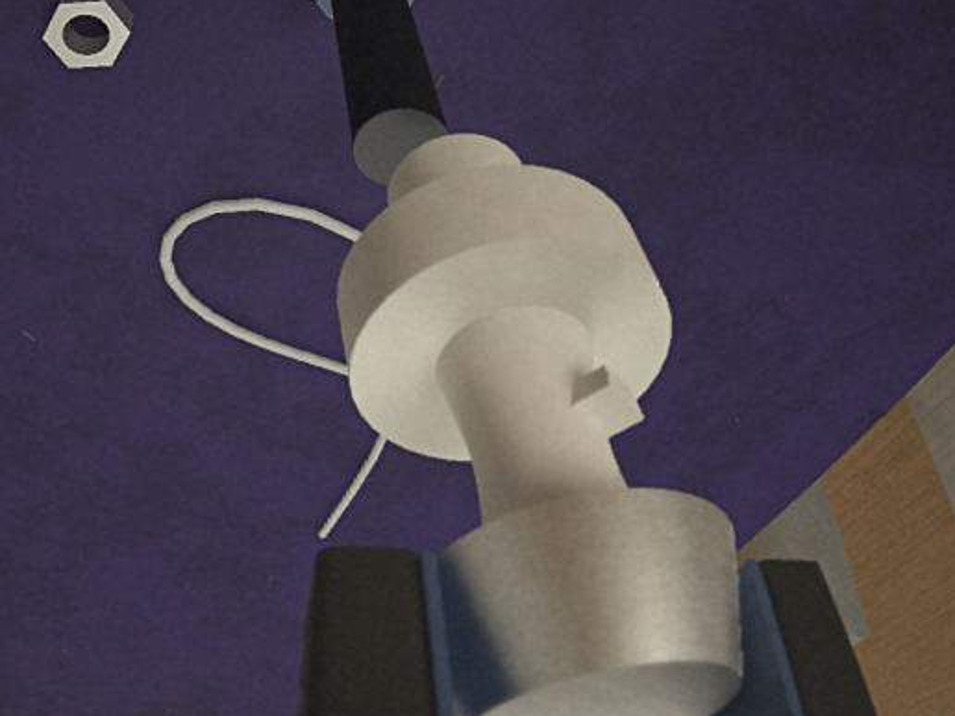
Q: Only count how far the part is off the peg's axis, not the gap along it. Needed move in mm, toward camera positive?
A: -2.3 mm
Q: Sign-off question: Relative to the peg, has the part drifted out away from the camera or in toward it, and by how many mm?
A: In toward the camera, 2.3 mm
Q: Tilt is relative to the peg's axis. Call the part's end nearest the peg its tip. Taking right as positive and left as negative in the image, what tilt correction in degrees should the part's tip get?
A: 3°
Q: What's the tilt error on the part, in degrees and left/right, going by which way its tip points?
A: 3° left
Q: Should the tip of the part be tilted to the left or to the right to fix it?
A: The tip should be tilted to the right.
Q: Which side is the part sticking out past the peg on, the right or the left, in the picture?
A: right
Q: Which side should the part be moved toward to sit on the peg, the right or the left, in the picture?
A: left
